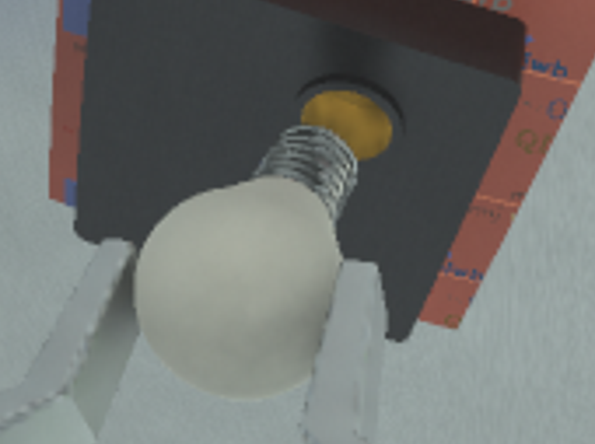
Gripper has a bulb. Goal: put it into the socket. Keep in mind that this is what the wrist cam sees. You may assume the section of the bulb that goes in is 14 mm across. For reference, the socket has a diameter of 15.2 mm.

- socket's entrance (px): (346, 126)
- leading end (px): (316, 159)
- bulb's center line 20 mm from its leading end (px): (270, 241)
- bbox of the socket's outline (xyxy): [301, 90, 391, 160]
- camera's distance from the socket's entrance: 17.0 cm
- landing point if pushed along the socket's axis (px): (333, 108)
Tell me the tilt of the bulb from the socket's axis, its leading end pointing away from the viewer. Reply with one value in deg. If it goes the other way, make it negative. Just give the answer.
5
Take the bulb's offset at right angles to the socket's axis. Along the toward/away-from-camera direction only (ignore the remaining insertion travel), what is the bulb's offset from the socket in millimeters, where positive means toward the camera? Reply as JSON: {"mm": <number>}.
{"mm": 3}
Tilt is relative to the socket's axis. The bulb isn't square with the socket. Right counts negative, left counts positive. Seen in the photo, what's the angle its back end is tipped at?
8°
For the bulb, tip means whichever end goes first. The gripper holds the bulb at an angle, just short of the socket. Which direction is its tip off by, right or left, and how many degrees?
Right, 8 degrees
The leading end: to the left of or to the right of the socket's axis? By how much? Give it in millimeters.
3 mm left
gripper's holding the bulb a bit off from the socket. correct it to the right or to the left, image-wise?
to the right
